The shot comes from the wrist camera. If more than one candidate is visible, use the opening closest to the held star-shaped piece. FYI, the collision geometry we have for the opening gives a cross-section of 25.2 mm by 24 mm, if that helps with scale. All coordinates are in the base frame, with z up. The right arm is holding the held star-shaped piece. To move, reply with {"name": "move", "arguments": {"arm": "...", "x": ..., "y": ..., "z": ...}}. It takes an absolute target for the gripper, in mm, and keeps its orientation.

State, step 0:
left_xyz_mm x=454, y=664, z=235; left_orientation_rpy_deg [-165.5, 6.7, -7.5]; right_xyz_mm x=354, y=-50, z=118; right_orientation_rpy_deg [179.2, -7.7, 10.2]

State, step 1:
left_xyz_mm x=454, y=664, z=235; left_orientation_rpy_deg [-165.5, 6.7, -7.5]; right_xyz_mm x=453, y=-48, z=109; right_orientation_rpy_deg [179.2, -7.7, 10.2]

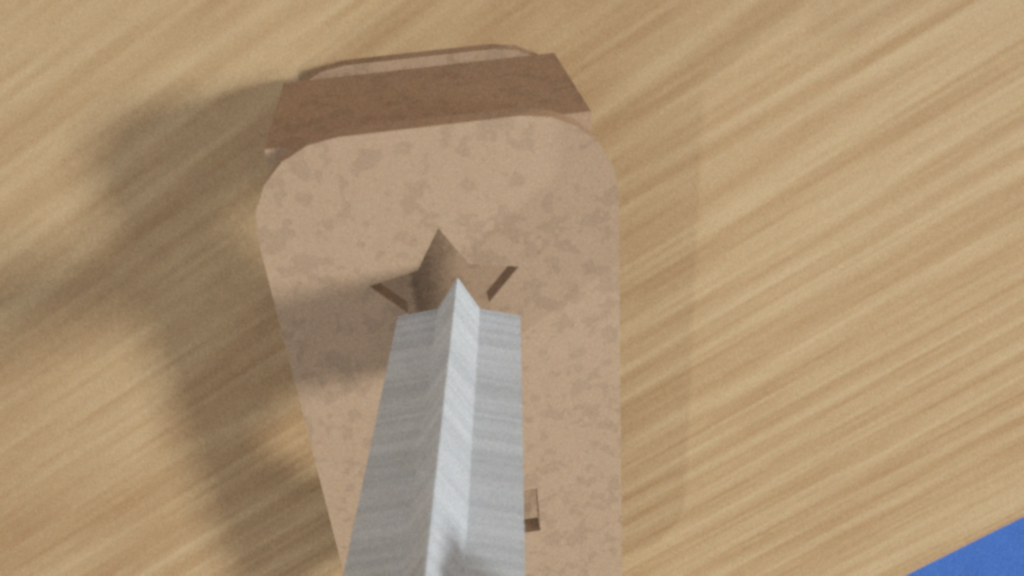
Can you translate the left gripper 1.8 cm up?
{"name": "move", "arguments": {"arm": "left", "x": 454, "y": 664, "z": 253}}
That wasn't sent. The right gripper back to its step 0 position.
{"name": "move", "arguments": {"arm": "right", "x": 354, "y": -50, "z": 118}}
